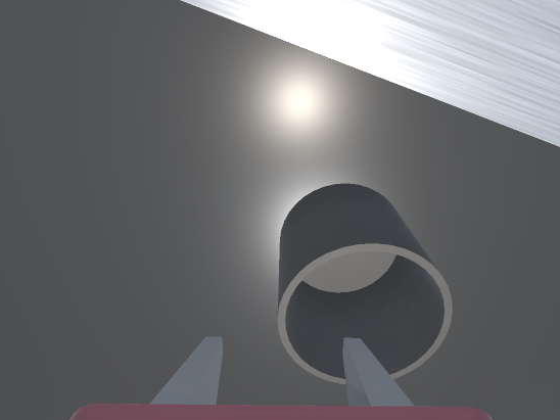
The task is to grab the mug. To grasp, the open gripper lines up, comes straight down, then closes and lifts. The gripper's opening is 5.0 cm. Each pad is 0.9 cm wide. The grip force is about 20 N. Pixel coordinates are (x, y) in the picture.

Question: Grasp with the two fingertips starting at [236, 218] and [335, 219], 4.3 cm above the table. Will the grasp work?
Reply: No
